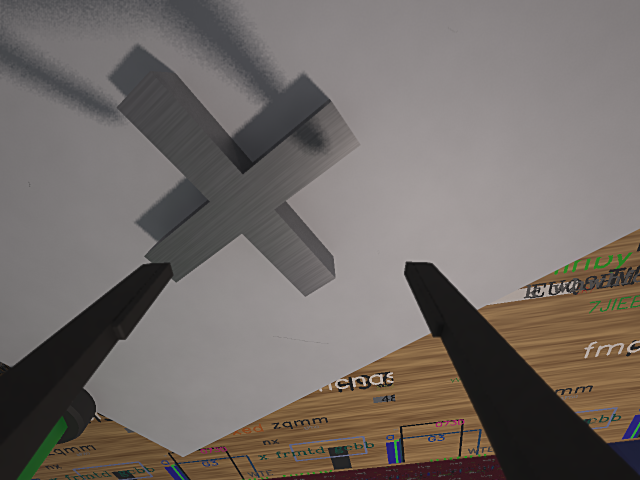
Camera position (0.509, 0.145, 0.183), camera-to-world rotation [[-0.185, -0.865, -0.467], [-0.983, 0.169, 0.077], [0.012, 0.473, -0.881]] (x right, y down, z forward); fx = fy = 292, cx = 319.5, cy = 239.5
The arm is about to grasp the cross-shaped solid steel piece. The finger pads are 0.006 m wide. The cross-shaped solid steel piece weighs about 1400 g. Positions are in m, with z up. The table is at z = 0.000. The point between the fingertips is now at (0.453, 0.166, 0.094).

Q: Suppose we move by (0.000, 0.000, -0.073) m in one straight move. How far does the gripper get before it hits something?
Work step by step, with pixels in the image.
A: Path of the gripper's tip: (289, 267) to (299, 198)
Height above the table: 0.094 m to 0.022 m
After 0.068 m, a finger hits the cross-shaped solid steel piece at (221, 205).
Answer: About 0.068 m

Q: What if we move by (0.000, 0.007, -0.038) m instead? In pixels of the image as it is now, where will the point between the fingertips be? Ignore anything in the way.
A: (281, 225)

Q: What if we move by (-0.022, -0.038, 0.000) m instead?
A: (396, 298)

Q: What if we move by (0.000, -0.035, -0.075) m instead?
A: (358, 186)

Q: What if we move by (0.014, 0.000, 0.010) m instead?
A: (275, 248)

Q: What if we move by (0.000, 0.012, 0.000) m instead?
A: (256, 273)

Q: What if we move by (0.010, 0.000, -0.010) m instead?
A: (284, 231)

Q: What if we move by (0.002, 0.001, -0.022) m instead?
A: (289, 235)

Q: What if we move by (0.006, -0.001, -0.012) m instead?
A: (290, 238)
